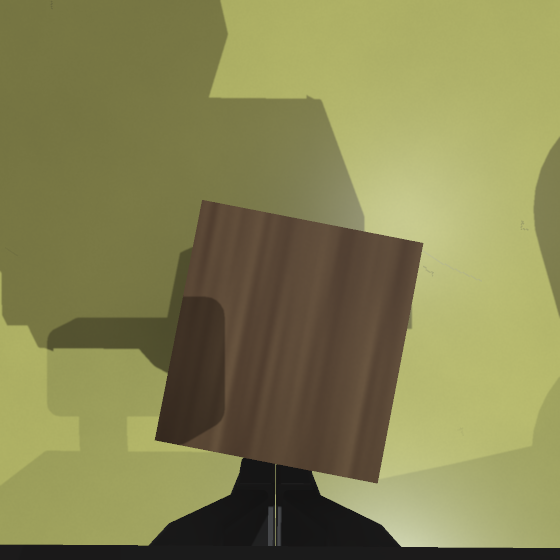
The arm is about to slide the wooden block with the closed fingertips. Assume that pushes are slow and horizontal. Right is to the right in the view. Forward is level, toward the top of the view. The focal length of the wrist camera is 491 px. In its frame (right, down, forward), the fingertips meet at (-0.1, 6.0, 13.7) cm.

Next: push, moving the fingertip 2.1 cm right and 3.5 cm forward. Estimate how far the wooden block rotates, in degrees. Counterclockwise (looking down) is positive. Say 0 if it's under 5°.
28

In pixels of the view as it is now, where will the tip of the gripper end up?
(349, 369)

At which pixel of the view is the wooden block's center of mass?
(287, 329)

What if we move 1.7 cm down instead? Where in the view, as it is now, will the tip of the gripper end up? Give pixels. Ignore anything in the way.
(275, 471)

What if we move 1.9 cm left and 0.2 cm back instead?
(206, 501)
